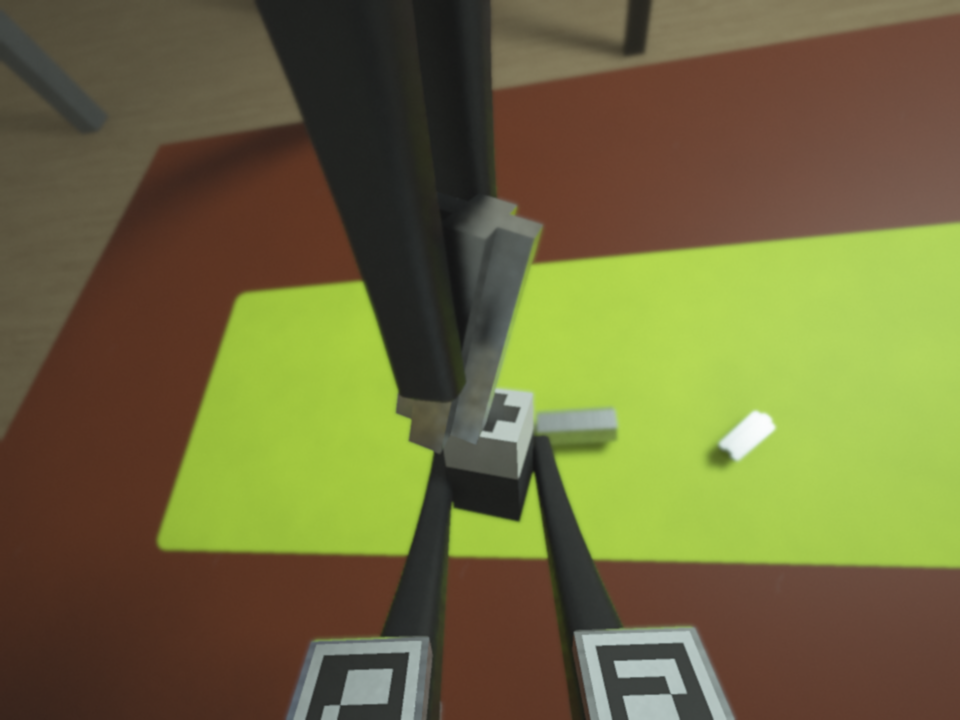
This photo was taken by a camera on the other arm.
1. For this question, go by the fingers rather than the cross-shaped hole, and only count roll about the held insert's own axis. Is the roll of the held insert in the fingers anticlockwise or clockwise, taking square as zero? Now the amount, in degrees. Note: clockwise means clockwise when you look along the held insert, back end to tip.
0 deg
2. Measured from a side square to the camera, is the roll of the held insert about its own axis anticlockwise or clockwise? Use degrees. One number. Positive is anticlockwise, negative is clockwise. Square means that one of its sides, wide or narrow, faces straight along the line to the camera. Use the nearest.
-14
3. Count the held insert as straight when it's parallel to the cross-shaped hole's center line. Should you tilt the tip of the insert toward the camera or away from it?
toward
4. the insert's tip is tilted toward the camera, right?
no
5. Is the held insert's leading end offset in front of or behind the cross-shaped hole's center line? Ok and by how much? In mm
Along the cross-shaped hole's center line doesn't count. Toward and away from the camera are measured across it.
in front, 24.0 mm
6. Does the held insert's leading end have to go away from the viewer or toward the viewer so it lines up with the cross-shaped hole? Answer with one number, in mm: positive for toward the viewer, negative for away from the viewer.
-24.0
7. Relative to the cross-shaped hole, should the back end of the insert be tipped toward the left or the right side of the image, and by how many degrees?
Toward the left side, 15 degrees
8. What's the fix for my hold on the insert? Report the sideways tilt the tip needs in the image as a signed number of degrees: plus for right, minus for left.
15°
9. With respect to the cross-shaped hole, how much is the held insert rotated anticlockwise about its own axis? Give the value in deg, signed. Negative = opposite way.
-1
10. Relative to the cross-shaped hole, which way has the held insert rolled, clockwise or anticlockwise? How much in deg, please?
clockwise, 1 deg
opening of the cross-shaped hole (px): (488, 410)
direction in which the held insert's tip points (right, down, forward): [-0.19, 0.78, 0.60]
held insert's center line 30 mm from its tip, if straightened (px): (407, 209)
